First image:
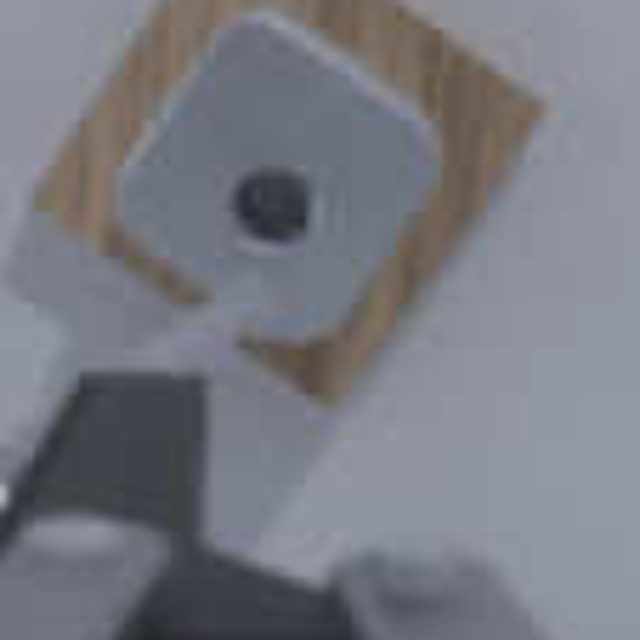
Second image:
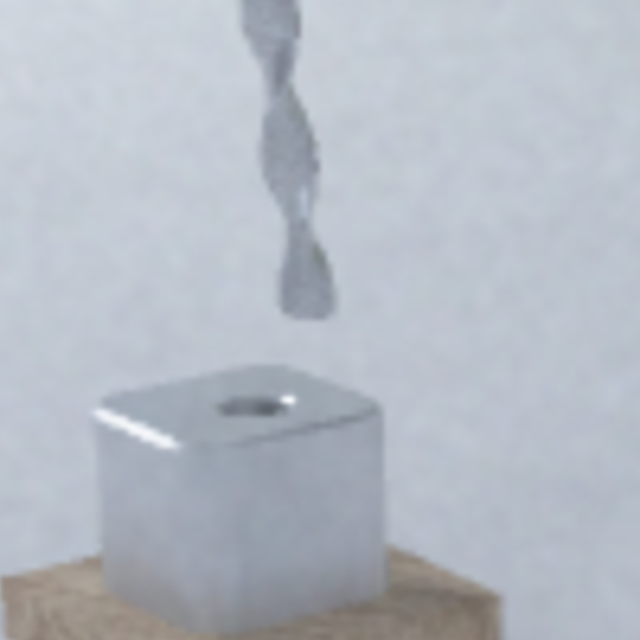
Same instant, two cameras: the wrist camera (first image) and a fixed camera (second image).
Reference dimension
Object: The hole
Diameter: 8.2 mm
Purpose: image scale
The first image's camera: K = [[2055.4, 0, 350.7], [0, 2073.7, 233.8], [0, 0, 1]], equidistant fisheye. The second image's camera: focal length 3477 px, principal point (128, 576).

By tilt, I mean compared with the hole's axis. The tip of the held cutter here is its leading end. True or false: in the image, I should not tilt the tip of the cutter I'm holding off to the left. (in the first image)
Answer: False
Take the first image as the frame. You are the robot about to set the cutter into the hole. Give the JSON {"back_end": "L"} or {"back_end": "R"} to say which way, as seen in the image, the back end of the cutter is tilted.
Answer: {"back_end": "L"}
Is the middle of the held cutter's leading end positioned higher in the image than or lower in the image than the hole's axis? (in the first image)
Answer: Lower
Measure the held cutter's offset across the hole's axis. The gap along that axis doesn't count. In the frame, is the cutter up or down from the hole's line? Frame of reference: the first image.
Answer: It's down from the line in the frame.
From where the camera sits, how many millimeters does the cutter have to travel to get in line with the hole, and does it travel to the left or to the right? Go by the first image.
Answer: 1.2 mm, to the right
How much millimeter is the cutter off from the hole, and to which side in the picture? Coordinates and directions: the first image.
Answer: 1.2 mm to the left
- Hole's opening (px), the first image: (272, 207)
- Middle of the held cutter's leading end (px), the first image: (255, 303)
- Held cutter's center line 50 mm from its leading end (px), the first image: (101, 425)
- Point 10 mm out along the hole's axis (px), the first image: (267, 223)
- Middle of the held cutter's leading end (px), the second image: (309, 313)
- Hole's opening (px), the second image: (255, 405)
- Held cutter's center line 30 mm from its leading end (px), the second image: (274, 57)
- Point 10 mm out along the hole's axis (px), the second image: (251, 320)
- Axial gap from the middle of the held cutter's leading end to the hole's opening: 1.14 cm
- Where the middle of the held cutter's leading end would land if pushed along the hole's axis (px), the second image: (313, 413)
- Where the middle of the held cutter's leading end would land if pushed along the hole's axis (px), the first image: (261, 282)
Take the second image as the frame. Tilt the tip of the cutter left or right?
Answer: Left
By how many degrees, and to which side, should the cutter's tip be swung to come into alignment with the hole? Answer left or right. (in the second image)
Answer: 5 degrees, left
